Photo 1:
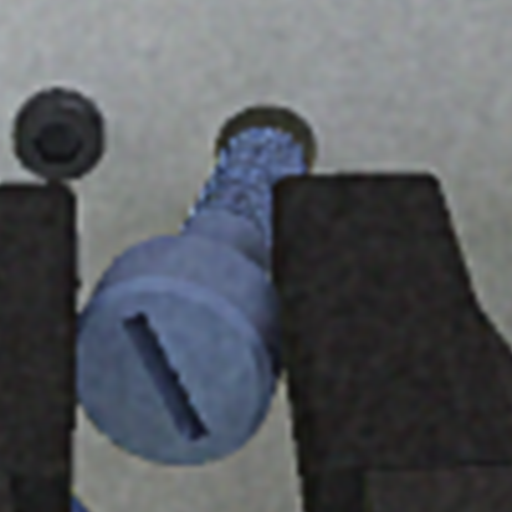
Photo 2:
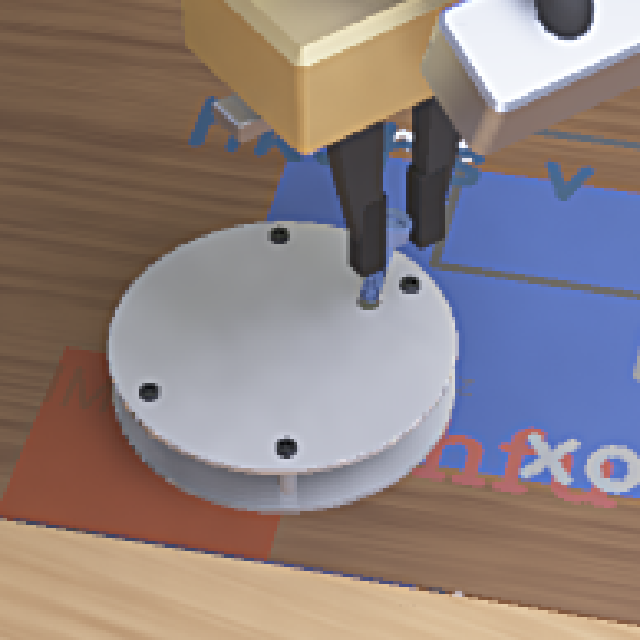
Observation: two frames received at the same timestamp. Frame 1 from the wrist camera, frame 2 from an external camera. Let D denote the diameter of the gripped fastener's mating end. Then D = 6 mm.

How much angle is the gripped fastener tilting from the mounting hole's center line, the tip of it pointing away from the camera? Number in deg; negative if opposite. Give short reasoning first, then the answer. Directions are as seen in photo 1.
Tip at [264, 167]
20 mm back along its center line: [201, 300]
If it were straight, that would be at [288, 329]
The difference has a component of 33.6 px toward the camera
At about 14.92 px/mm, that's 33.6 / 14.92 = 2.3 mm
Its tail end leans asin(2.3 / 20) = 7° that way, so its tip points away from the camera
Final answer: 7
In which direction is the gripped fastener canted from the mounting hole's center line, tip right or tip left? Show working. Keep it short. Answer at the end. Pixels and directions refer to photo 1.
Tip at [264, 167]
20 mm back along its center line: [201, 300]
If it were straight, that would be at [288, 329]
The difference has a component of 81.0 px left
At about 17.41 px/mm, that's 81.0 / 17.41 = 4.7 mm
Its tail end leans asin(4.7 / 20) = 14° that way, so its tip points right
Final answer: Right
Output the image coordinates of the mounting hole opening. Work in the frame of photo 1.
[265, 151]
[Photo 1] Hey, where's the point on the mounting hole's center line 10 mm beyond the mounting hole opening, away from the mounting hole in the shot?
[276, 223]
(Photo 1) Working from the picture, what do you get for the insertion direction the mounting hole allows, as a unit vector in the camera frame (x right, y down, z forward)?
[0.03, -0.39, 0.92]
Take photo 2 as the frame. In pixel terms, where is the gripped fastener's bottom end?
[369, 295]
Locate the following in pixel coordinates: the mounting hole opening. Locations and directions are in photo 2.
[368, 301]
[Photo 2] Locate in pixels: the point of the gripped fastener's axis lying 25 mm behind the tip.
[390, 230]
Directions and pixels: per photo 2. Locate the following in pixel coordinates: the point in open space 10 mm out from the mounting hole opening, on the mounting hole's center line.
[368, 277]
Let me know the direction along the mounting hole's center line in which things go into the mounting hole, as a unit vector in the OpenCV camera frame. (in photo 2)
[-0.02, 0.59, 0.81]
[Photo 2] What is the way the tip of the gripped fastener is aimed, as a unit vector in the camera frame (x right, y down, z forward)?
[-0.26, 0.63, 0.73]
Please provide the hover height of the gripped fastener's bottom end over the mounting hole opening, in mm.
2.3 mm
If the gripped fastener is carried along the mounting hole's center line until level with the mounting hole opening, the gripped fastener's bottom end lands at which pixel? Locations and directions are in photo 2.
[369, 301]
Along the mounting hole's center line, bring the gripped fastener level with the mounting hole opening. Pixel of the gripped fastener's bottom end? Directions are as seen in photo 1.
[262, 151]
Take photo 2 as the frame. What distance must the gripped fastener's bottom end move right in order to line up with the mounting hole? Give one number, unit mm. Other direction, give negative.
-0.2
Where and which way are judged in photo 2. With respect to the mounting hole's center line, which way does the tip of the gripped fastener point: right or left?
Left
